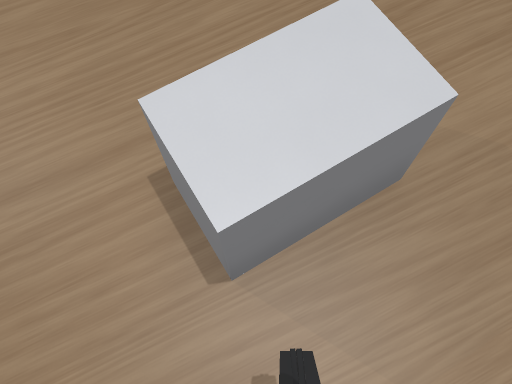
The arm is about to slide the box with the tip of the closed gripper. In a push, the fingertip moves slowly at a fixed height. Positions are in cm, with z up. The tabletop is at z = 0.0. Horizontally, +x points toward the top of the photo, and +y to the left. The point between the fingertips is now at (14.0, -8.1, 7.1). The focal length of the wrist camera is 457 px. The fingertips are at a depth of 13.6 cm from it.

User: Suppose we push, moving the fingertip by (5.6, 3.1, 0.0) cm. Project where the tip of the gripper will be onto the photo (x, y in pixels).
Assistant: (198, 193)

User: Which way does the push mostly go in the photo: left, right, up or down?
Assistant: up

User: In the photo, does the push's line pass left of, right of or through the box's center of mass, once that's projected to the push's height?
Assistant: Left of it

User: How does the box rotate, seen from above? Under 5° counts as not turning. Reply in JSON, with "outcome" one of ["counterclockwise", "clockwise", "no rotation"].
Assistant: {"outcome": "clockwise"}

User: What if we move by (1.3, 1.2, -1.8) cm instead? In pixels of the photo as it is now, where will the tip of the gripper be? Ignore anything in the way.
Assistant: (255, 325)

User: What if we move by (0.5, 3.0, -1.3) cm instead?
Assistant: (201, 352)

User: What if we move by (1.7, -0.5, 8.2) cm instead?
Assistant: (363, 226)

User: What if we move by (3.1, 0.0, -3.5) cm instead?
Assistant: (286, 284)
